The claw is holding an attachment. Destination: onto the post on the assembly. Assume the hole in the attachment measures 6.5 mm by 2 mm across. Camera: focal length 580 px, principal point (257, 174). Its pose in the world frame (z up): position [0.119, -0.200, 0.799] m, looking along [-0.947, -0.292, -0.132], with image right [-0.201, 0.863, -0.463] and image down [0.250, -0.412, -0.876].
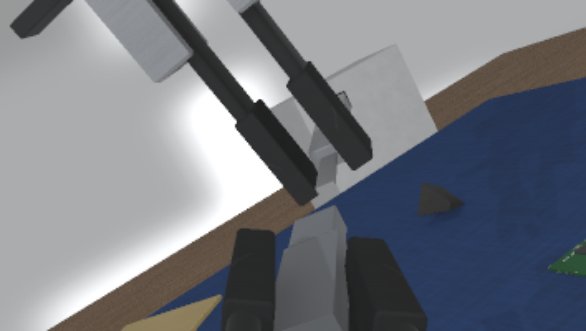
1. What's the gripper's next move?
It's lined up and straight, so push it straight on.
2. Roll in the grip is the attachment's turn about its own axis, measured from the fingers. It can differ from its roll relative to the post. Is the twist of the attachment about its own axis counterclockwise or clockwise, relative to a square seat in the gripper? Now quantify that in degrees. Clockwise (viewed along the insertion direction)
31.0 degrees counterclockwise
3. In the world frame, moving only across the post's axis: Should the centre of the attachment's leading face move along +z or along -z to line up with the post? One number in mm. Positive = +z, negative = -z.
0.0
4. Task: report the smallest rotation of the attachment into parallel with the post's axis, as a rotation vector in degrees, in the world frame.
[0, 0, 0]
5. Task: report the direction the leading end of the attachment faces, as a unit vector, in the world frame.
[-0.99, 0.01, 0.10]
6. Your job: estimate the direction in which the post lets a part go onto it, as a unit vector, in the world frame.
[-0.99, 0.00, 0.10]
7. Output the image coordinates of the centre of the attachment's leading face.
(320, 224)
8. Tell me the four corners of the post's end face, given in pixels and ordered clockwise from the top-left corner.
(315, 188), (333, 181), (335, 185), (317, 192)
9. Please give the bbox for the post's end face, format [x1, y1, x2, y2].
[315, 181, 335, 192]
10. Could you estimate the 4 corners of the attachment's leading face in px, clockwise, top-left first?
(293, 220), (335, 204), (347, 228), (306, 244)
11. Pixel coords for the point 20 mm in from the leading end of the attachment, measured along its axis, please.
(315, 261)
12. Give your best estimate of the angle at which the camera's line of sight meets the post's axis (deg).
21.2
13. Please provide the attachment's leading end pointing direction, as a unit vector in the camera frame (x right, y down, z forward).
[0.16, -0.34, 0.93]
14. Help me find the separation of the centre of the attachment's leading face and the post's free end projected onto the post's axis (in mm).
27.2
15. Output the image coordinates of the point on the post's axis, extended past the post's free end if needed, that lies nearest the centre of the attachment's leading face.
(320, 224)
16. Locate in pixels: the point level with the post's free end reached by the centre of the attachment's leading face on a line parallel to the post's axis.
(325, 187)
